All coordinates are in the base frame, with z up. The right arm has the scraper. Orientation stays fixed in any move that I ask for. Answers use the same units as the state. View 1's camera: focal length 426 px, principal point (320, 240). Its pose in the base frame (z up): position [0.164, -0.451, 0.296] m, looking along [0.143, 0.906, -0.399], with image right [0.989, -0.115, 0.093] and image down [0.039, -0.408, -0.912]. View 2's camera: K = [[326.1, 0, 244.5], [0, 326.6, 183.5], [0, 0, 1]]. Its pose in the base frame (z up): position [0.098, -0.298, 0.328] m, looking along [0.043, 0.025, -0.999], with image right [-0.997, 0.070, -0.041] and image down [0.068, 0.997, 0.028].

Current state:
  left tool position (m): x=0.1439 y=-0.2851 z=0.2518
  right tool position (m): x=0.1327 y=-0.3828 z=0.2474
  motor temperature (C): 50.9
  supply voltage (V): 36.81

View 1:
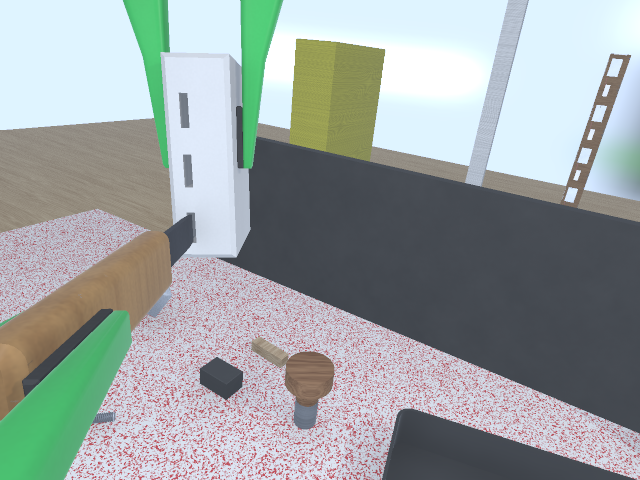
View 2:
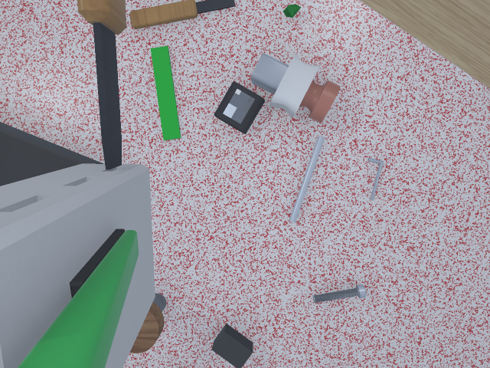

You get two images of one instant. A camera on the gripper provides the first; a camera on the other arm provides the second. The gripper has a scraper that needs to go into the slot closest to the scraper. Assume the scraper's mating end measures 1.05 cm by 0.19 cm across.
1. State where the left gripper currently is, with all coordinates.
x=0.1439 y=-0.2851 z=0.2518
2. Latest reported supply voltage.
36.81 V
